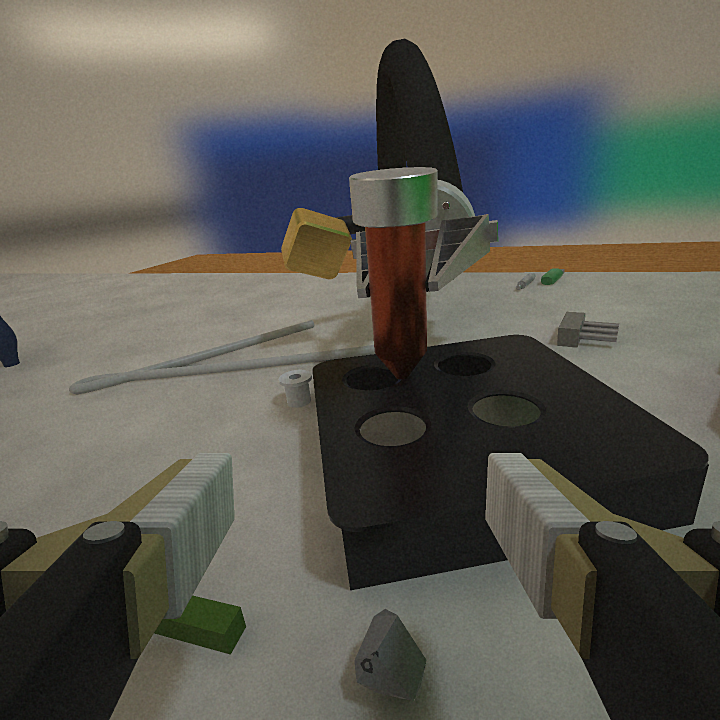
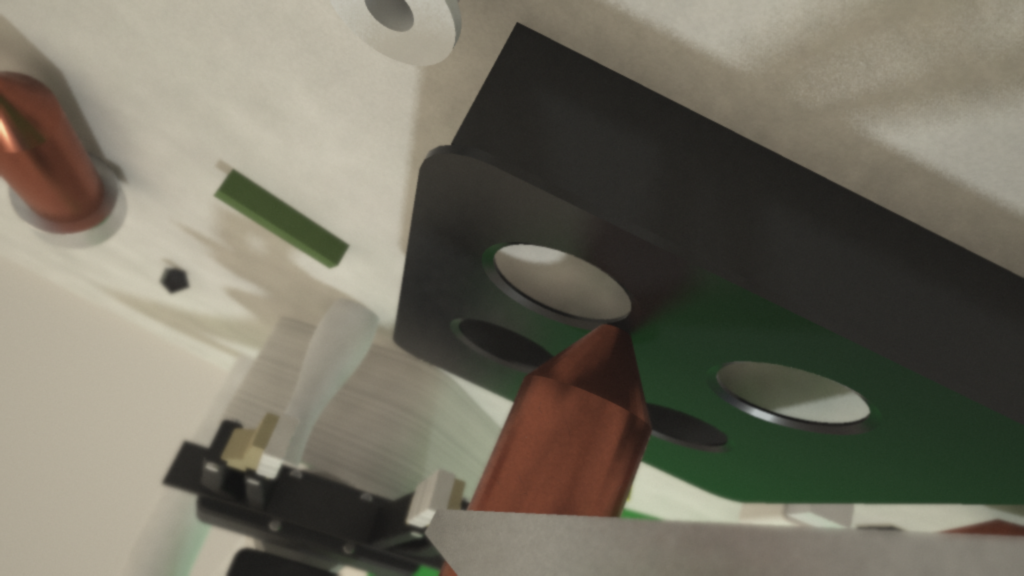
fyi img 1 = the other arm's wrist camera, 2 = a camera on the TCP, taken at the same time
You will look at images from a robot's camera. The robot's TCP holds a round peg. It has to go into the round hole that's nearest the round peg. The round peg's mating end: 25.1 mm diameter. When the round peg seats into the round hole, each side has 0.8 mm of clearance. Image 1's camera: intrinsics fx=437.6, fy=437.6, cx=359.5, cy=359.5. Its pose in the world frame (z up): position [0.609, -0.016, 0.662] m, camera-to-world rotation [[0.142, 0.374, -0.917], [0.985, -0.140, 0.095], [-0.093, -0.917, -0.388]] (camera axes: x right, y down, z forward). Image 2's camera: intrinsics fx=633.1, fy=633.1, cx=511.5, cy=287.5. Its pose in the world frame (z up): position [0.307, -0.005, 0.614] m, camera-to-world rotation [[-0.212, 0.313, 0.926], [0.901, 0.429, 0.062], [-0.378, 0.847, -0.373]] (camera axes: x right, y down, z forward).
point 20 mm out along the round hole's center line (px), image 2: [517, 389]
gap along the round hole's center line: 0 mm
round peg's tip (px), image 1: [401, 376]

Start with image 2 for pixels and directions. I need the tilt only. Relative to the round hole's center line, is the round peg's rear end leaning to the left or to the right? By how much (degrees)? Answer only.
left, 1 degree
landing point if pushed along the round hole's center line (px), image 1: [402, 376]
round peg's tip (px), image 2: [615, 332]
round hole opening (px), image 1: [372, 376]
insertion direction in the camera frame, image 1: [0.09, 0.92, 0.39]
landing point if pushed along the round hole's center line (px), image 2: [616, 330]
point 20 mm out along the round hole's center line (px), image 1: [369, 339]
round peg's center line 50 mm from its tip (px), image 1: [397, 278]
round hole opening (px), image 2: [558, 290]

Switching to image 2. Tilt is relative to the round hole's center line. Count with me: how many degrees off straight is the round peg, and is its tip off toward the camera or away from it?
5 degrees, toward the camera.

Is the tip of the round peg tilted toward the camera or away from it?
toward

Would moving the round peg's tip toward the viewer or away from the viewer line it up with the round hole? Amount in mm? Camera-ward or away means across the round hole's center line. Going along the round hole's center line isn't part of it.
toward, 8 mm
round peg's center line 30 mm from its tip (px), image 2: [555, 482]
